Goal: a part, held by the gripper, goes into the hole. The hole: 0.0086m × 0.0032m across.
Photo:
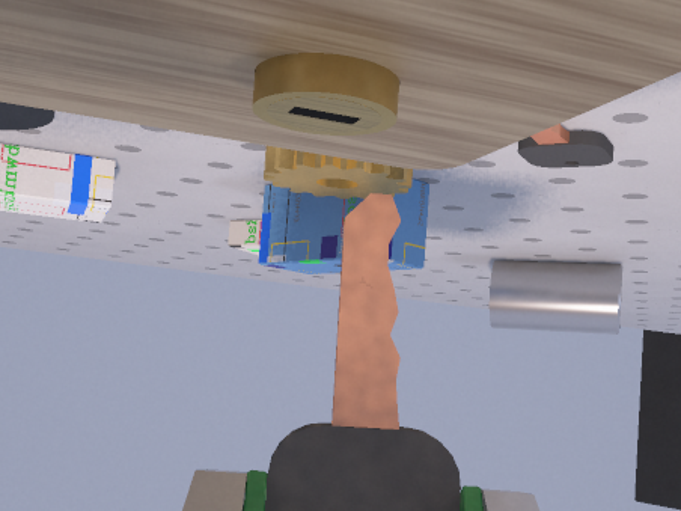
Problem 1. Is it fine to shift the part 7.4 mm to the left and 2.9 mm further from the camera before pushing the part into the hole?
Not yet. Swing the part's tail end 4° nearer to the camera, pivoting on its tip. Twist it 17° clockwise, as seen from its tail end. Then make that move, and push it straight in.
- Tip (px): (380, 195)
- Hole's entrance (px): (324, 115)
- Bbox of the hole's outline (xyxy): [287, 106, 361, 124]
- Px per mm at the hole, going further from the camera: 2.4
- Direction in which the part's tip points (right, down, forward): [0.06, -1.00, 0.00]
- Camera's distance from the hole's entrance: 11.8 cm
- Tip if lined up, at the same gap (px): (318, 195)
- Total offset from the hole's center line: 8.0 mm
